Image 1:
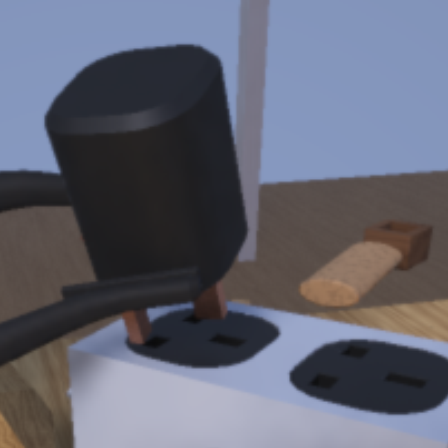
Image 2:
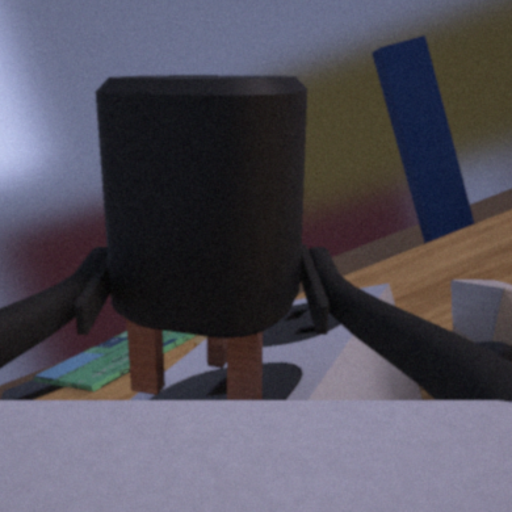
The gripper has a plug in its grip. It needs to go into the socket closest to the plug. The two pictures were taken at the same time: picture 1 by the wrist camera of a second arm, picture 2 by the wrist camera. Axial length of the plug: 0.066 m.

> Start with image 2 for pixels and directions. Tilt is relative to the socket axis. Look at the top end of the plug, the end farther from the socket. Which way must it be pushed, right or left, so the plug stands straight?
Left

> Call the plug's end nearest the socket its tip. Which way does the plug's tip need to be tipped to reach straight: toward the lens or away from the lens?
Toward the lens, by 14°.

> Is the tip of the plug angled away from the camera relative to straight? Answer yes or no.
yes

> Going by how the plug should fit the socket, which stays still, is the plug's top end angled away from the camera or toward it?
The top end is angled 14 degrees toward the camera.

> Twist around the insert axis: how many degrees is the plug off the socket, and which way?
9°, counterclockwise

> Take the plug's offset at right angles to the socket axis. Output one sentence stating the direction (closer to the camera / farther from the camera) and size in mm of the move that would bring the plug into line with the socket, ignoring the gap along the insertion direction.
Move it 5 mm farther from the camera.

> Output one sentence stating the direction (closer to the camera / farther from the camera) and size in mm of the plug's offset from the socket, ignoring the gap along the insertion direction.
The plug is 5 mm closer to the camera.

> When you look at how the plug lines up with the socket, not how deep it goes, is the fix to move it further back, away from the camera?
Yes

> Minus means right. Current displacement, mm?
-2 mm
